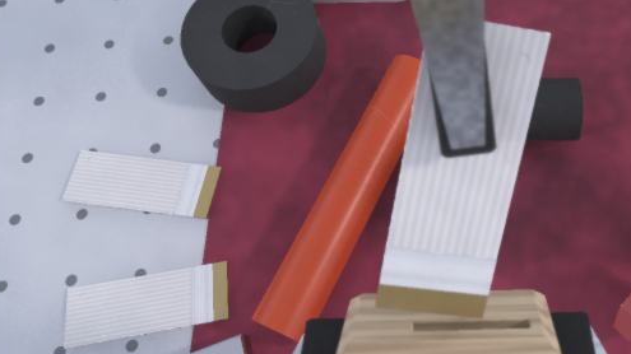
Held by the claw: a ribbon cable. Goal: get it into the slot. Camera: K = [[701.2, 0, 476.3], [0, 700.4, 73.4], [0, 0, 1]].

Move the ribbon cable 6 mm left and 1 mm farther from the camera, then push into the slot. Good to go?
No. That move goes the wrong way. Swing the ribbon cable's back end 11.4 degrees left and 6.0 degrees farther from the camera, pivoting on its tip. Twist it 4.7 degrees clockwise, as seen from its back end. Move the ribbon cable 6 mm right and 1 mm farther from the camera. Then push it straight in.

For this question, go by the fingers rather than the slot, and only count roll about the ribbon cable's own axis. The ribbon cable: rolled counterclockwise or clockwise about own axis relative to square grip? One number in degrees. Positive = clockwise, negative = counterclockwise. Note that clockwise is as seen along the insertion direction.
-2.2

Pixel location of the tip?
(429, 310)

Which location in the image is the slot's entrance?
(470, 324)

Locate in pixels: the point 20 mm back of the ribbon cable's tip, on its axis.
(455, 188)

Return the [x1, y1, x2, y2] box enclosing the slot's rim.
[412, 317, 529, 330]

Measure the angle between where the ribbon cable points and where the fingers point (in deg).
19.0

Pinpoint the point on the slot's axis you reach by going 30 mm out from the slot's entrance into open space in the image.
(470, 127)

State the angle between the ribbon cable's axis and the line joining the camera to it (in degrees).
54.7

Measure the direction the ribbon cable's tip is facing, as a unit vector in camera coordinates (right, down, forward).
[-0.20, 0.94, 0.28]

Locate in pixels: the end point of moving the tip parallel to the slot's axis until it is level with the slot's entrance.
(429, 327)
